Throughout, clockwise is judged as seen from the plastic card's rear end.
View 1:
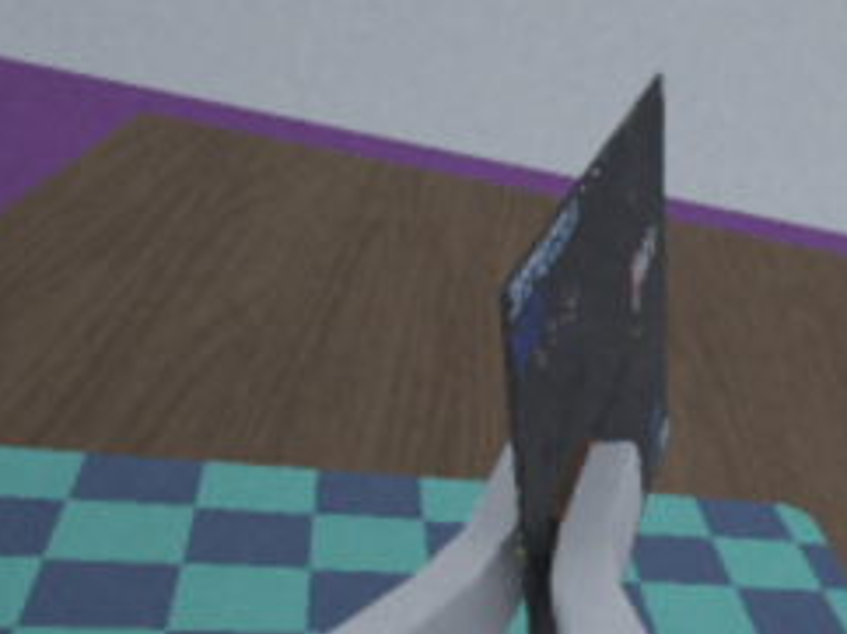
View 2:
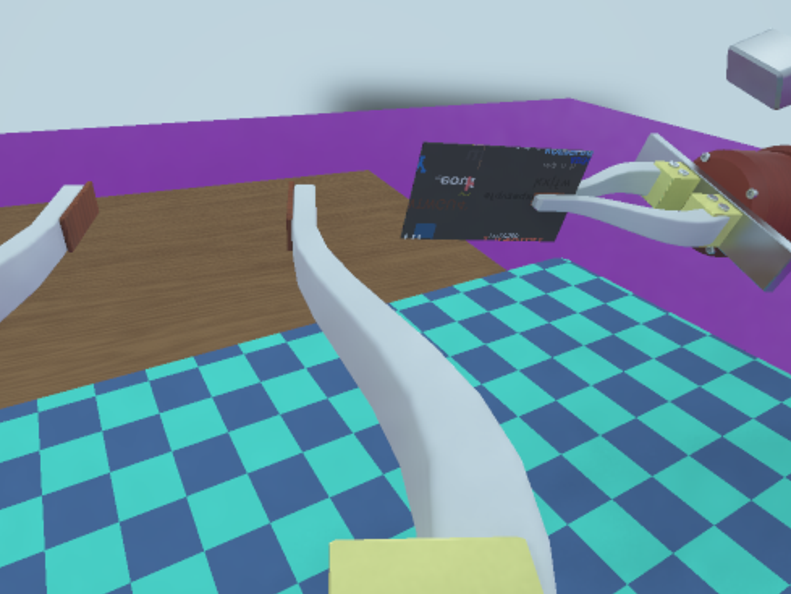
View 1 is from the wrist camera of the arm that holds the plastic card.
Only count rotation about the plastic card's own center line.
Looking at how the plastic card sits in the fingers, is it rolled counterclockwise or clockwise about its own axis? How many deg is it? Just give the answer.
Clockwise, 3.7 degrees

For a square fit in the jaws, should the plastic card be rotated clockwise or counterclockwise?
Counterclockwise
